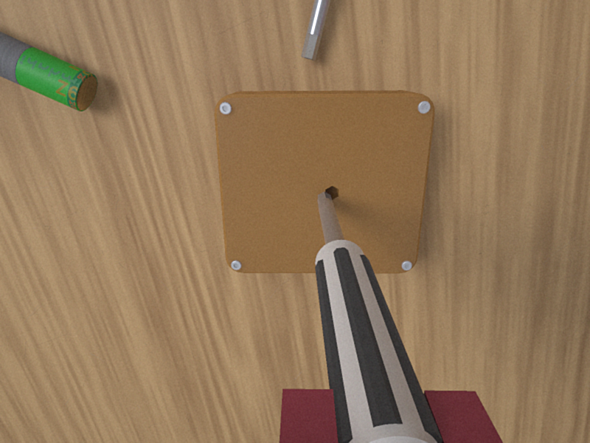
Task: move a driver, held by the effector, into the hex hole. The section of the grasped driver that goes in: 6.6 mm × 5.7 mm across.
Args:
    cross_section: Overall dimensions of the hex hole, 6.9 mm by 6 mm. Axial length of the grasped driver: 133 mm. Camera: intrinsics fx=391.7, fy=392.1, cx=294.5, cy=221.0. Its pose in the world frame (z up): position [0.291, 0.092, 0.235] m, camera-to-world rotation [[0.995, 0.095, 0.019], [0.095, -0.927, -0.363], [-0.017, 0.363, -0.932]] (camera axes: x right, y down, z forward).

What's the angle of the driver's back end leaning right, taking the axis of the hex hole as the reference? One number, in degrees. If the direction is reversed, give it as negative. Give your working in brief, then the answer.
Leading end at [323, 198]
50 mm back along its center line: [335, 243]
If it were straight, that would be at [331, 244]
The difference has a component of 3.8 px right
At about 2.99 px/mm, that's 3.8 / 2.99 = 1.3 mm
Its back end leans asin(1.3 / 50) = 1° that way, so its leading end points left
Final answer: 1
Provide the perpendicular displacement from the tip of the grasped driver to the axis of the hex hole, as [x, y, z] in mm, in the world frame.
[3.6, 2.3, 0.0]
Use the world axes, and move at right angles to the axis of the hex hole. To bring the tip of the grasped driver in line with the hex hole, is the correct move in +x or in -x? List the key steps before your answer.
Move right ≈ 4.1 mm, along [0.95, 0.31, 0.00]
Move away from the camera ≈ -1.0 mm, along [0.31, -0.95, 0.00]
x: 4.1 × 0.95 + -1.0 × 0.31 = 3.6 mm
Final answer: +x
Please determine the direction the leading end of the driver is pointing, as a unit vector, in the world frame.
[-0.03, 0.00, -1.00]
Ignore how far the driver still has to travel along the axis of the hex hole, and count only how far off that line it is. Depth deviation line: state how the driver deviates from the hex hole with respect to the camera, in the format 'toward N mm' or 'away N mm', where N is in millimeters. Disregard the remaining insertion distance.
away 1.0 mm
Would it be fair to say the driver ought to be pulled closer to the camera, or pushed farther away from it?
pulled
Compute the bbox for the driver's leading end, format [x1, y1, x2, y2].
[317, 191, 330, 204]
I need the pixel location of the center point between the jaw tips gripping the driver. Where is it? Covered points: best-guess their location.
[376, 412]
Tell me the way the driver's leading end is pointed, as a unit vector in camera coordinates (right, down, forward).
[-0.01, -0.36, 0.93]
